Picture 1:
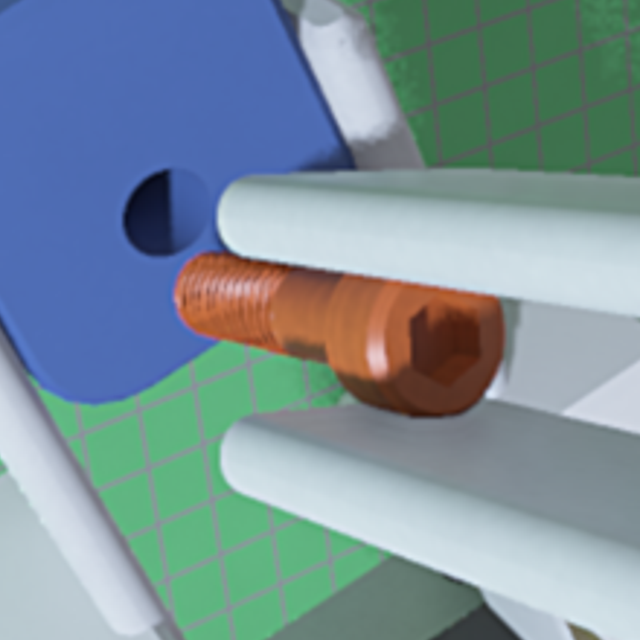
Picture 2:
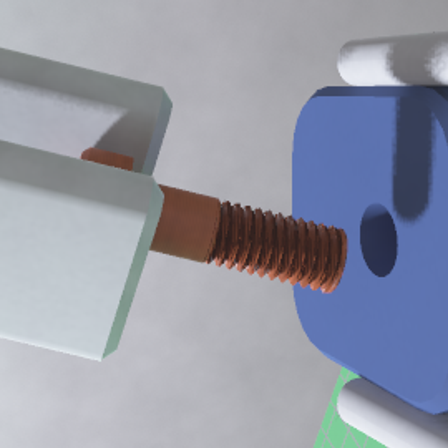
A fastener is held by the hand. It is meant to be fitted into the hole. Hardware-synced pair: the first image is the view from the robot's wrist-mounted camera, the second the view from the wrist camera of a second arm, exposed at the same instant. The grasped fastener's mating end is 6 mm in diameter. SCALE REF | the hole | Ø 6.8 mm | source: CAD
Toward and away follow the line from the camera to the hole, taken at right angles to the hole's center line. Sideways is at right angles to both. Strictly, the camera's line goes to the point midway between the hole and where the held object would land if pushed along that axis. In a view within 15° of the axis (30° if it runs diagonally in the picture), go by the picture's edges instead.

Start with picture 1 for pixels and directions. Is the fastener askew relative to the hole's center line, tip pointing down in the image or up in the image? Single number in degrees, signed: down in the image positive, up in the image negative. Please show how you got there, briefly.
Tip at [210, 292]
20 mm back along its center line: [398, 330]
If it were straight, that would be at [366, 438]
The difference has a component of 101.4 px up in the image
At about 17.58 px/mm, that's 101.4 / 17.58 = 5.8 mm
Its back end leans asin(5.8 / 20) = 17° that way, so its tip points down in the image
Answer: 17
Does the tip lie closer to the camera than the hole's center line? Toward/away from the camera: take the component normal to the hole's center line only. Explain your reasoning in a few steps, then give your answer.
Picture 1: tip at [210, 292], hole at [167, 213]
Picture 2: tip at [336, 260], hole at [378, 239]
Let g be the gap along the axis, d the offset away from picture 1's camera, and s the offset downward in picture 1
s ≈ 2.1 mm
In picture 1 it looks 5.7 mm out along the axis: 0.56 g + 0.83 d - 0.01 s = 5.7
In picture 2 it looks 3.7 mm out along the axis: 0.87 g - 0.49 d - 0.06 s = 3.7
Solving: g = 6.0 mm, d = 2.8 mm
Answer: no
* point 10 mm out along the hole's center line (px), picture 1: [232, 270]
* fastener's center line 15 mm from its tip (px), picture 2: [170, 221]
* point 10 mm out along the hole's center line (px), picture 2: [278, 243]
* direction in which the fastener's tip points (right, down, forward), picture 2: [0.97, 0.24, 0.02]
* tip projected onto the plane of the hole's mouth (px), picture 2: [397, 258]
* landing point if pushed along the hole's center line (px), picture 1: [173, 257]
